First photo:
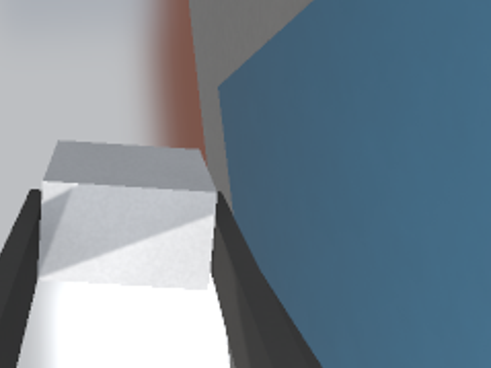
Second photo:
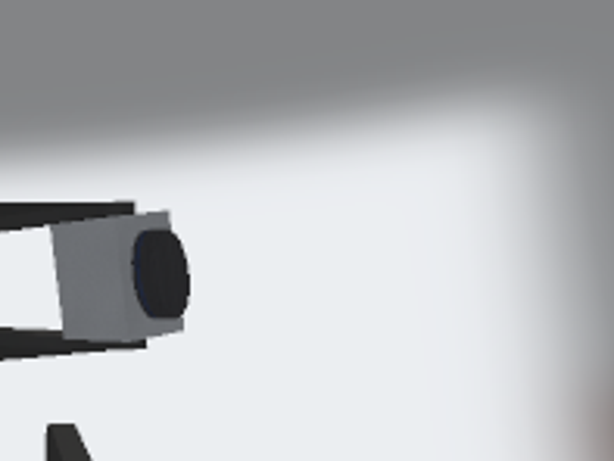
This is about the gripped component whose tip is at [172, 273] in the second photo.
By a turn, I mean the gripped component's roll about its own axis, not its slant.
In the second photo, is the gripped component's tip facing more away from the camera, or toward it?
Toward
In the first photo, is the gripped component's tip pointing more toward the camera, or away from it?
Away
